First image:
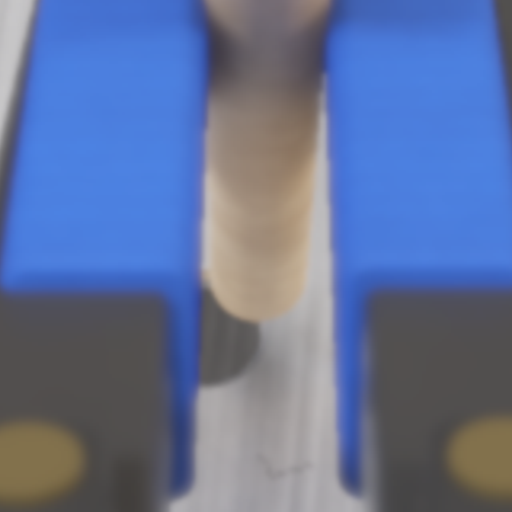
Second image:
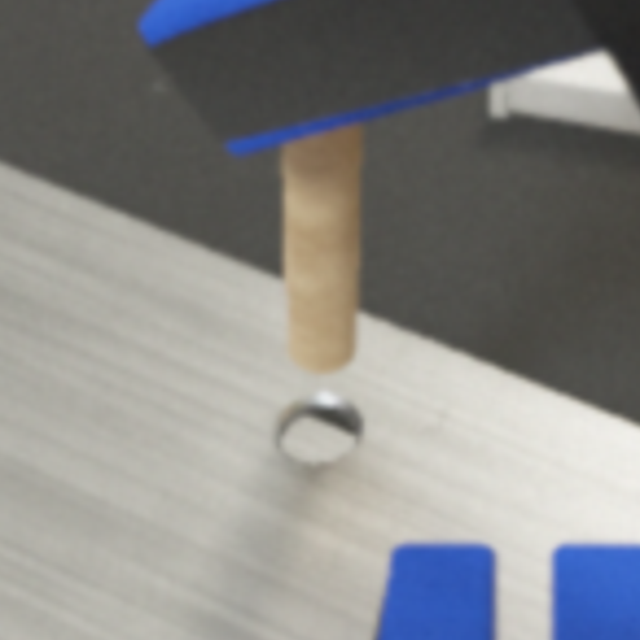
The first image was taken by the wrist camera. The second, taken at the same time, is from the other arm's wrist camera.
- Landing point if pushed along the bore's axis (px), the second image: (329, 400)
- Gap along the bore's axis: 0.0076 m
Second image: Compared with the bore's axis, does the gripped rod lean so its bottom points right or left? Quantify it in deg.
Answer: Left, 6 degrees
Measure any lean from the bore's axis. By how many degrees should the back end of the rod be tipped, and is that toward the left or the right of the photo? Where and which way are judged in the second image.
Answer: 6°, toward the left.
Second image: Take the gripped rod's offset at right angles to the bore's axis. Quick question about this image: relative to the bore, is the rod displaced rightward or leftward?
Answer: It's displaced rightward.
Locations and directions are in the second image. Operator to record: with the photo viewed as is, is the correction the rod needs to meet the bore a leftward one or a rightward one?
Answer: Leftward
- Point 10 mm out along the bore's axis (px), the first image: (203, 269)
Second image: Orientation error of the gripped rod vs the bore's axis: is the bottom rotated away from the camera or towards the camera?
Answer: Away
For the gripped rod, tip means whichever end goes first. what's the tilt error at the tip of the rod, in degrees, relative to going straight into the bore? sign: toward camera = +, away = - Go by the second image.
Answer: -3°
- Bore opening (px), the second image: (318, 428)
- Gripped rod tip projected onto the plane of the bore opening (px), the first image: (259, 317)
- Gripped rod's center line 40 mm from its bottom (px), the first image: (265, 60)
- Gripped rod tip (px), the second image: (321, 347)
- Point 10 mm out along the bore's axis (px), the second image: (306, 358)
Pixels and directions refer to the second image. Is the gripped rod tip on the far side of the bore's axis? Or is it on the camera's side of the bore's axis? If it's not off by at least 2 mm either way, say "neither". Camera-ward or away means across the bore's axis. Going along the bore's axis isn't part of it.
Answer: Far side
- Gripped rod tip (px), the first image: (258, 273)
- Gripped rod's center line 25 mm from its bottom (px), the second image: (322, 157)
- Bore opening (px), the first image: (206, 327)
